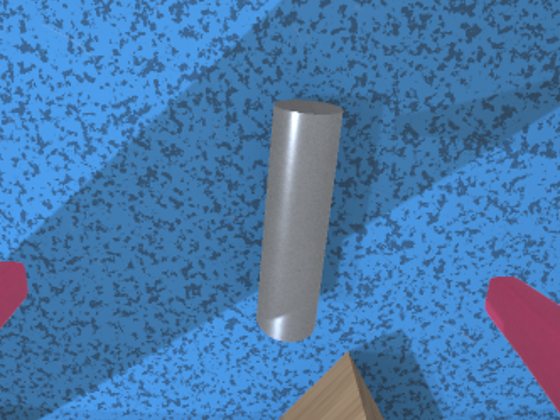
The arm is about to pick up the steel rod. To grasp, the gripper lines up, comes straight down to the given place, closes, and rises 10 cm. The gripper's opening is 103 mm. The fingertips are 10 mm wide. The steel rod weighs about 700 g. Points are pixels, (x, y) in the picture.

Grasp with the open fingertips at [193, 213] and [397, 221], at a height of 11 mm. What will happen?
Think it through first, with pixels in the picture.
Way in: clear.
The fingers overlap it by 20 mm from their tips.
Width at the pads: 31 mm
Once gripped, the pads press on it head-on.
Weight: about 700 g
Center of mass: [296, 221], 0 mm horizontally from the middle of where it's gripped
The pads can hold that.
Answer: It's held firmly, and lifts cleanly.
